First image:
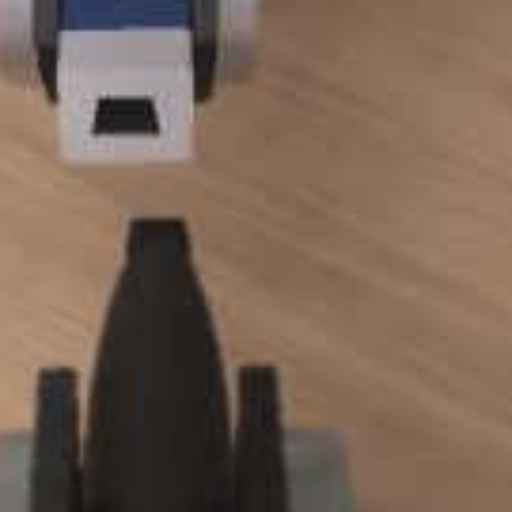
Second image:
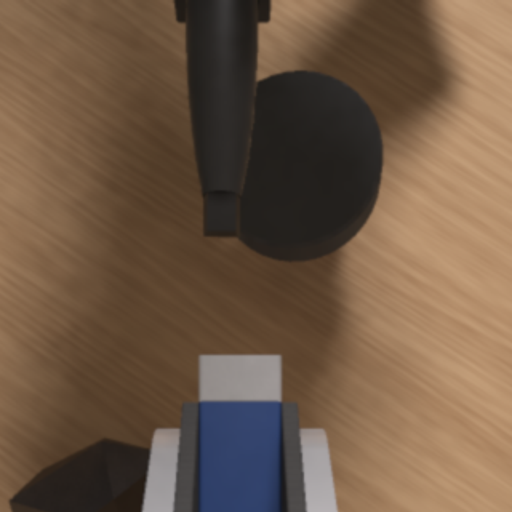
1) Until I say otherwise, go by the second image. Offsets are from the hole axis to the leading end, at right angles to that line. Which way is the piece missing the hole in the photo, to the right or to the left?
It's missing it to the left.
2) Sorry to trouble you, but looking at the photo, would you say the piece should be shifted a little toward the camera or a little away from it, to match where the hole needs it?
away
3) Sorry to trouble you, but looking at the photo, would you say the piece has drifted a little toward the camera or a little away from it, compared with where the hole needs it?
toward
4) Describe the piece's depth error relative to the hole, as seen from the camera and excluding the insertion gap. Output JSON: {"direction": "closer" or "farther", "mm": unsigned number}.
{"direction": "closer", "mm": 0.9}
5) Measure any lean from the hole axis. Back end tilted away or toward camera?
toward
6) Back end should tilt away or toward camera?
away
